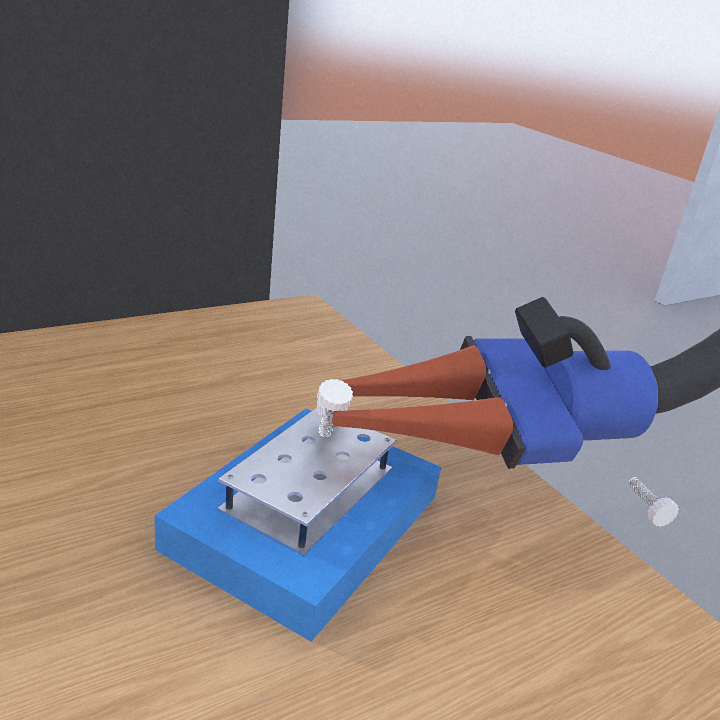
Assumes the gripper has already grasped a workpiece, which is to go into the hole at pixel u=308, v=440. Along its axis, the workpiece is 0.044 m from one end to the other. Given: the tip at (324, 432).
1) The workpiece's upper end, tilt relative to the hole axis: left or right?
Right
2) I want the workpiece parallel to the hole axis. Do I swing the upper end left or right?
Left
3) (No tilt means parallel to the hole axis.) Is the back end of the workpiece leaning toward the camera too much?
Yes
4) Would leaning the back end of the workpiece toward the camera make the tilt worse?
Yes
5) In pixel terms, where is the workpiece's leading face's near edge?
(324, 437)
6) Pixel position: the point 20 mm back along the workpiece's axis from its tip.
(329, 414)
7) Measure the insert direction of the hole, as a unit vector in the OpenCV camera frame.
[-0.12, 0.88, 0.46]
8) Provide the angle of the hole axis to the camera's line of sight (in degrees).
56
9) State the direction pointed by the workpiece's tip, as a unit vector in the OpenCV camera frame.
[-0.21, 0.71, 0.67]
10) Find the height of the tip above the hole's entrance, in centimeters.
0.73
